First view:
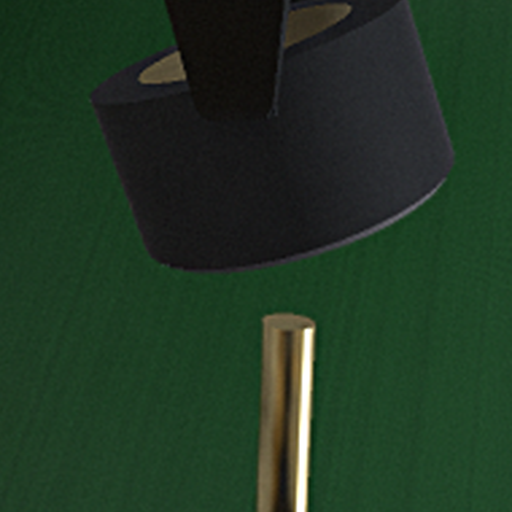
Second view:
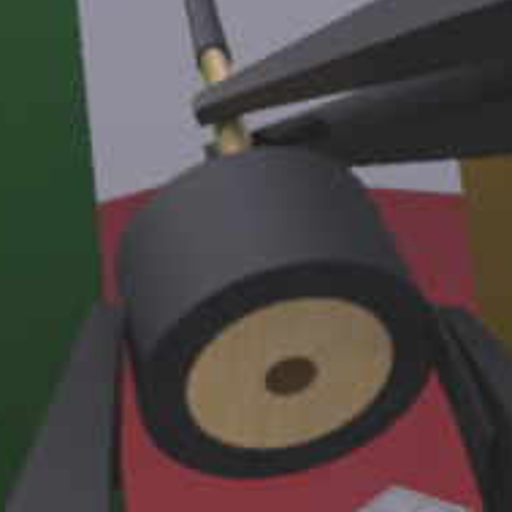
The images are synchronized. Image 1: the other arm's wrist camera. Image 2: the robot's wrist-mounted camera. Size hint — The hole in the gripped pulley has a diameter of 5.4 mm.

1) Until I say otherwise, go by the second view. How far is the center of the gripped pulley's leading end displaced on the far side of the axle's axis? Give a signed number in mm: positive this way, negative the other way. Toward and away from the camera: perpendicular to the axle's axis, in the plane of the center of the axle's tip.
-0.5
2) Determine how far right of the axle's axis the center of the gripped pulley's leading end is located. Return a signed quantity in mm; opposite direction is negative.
-1.4
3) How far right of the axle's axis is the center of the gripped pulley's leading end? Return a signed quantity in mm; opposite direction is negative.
-1.4
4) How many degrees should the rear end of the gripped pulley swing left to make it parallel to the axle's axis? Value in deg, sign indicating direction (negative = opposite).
5.2
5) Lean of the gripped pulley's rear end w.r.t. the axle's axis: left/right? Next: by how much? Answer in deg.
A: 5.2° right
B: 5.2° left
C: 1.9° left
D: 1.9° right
A
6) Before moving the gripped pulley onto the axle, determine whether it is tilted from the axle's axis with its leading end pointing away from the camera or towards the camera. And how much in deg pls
towards, 21.1°
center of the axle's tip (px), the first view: (288, 322)
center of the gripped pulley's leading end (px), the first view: (297, 202)
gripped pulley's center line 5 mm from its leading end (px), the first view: (280, 153)
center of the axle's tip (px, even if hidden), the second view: (249, 206)
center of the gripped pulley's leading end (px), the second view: (246, 249)
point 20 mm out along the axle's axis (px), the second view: (270, 292)
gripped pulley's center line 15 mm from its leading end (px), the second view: (287, 366)
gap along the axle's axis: 11.1 mm
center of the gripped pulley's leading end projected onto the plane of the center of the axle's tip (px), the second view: (237, 205)
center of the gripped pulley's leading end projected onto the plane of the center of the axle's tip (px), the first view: (292, 317)
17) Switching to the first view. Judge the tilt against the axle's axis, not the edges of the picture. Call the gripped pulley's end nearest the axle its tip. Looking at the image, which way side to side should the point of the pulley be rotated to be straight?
Left
